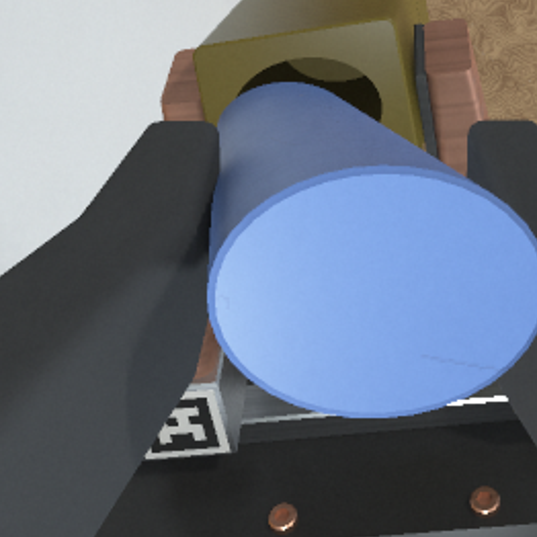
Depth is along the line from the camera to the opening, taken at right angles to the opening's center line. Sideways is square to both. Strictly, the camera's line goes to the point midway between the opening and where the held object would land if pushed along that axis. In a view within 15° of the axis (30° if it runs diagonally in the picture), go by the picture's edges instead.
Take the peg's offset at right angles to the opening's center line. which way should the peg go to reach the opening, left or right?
right

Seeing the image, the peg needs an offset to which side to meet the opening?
The right

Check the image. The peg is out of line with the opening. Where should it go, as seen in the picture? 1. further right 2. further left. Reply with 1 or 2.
1

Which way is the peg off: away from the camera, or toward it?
away

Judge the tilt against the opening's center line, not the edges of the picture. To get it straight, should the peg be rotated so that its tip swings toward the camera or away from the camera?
Toward the camera

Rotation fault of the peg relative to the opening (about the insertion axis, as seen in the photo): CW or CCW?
CW

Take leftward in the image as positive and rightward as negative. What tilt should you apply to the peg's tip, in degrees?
-5°

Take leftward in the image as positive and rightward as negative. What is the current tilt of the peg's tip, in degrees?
5°
